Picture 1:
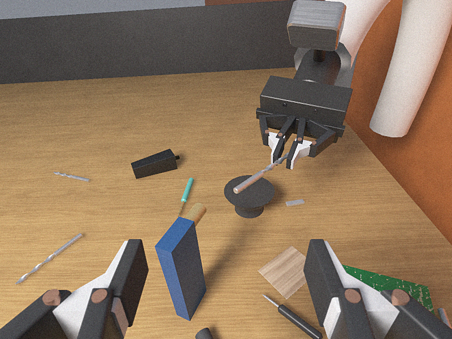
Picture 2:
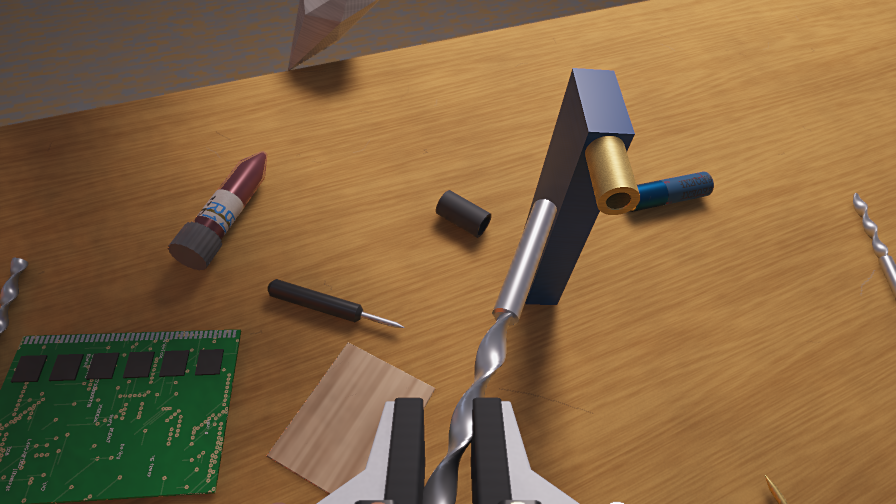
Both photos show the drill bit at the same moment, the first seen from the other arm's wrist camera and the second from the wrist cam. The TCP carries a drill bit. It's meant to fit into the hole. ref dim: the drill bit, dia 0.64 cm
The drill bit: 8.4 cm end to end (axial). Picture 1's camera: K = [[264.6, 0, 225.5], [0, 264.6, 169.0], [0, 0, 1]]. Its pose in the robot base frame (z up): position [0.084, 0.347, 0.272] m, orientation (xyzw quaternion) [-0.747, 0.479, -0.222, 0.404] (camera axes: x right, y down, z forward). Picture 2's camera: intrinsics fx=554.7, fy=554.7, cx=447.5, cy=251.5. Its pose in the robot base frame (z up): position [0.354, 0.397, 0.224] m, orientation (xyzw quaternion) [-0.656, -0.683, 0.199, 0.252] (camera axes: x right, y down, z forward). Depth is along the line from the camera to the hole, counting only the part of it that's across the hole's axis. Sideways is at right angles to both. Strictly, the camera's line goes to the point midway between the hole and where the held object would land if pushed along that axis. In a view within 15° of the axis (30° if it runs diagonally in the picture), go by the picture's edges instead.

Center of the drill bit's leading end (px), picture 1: (235, 191)
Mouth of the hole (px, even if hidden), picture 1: (200, 208)
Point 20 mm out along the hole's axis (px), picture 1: (210, 195)
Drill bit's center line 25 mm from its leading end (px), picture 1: (253, 179)
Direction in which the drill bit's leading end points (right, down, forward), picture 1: [-0.72, 0.43, -0.54]
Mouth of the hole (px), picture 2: (618, 201)
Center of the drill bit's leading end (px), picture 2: (545, 206)
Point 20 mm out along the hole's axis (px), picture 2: (632, 252)
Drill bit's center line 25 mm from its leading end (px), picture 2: (519, 276)
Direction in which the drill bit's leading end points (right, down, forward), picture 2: [0.35, -0.73, 0.59]
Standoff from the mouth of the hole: 17.6 mm
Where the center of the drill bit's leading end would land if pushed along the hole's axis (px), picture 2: (538, 160)
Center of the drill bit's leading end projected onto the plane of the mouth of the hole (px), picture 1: (227, 203)

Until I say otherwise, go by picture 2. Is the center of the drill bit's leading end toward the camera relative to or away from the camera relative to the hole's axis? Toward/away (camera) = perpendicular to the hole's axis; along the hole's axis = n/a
Toward

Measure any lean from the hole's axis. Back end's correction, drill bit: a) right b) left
a

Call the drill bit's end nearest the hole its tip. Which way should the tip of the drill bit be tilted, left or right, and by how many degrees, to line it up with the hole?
Left, 20 degrees

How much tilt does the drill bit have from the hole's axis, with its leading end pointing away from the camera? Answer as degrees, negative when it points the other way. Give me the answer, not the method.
9

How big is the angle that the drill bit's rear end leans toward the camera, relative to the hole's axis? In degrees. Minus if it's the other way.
9

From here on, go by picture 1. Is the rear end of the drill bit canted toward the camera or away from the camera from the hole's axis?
Toward

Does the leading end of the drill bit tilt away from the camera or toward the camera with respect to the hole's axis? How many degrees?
11 degrees away
